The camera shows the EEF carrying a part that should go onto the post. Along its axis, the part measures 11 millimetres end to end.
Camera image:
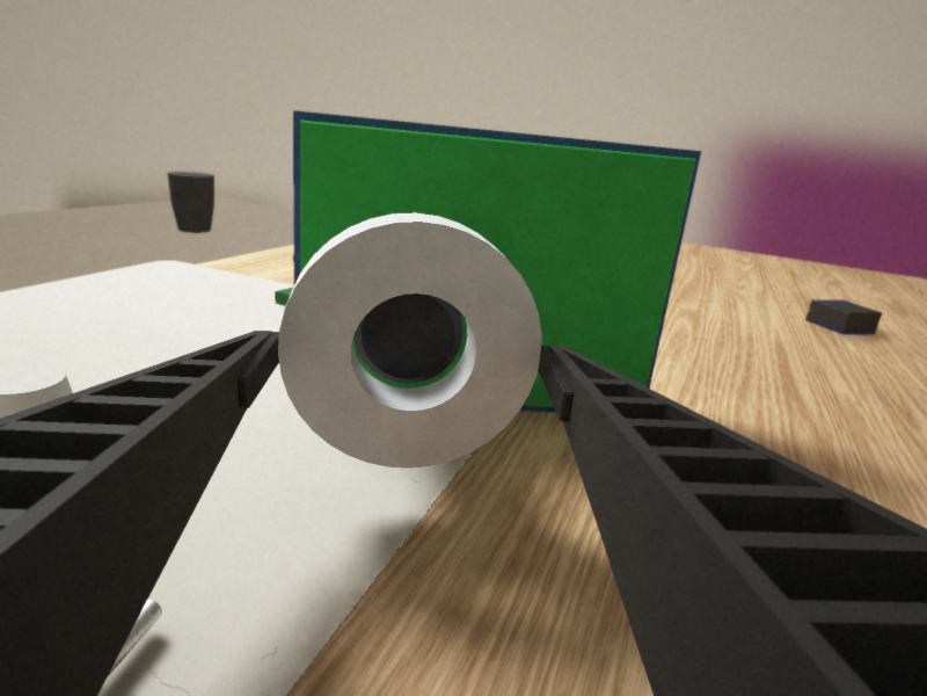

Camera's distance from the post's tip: 13.5 cm
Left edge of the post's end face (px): (361, 335)
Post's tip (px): (408, 336)
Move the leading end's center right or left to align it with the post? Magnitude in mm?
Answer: 0.5 mm left
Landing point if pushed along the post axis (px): (410, 331)
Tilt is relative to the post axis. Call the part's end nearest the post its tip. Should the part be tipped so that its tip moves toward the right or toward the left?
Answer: Its tip should move toward the right.
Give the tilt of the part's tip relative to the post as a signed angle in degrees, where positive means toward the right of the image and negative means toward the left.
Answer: -4.4°
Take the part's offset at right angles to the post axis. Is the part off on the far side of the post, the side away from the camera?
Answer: No
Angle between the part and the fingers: 6.2°
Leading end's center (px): (410, 335)
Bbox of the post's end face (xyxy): [361, 291, 454, 378]
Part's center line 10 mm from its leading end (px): (413, 352)
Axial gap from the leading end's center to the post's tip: 3.2 mm
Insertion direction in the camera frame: [-0.08, -0.35, 0.93]
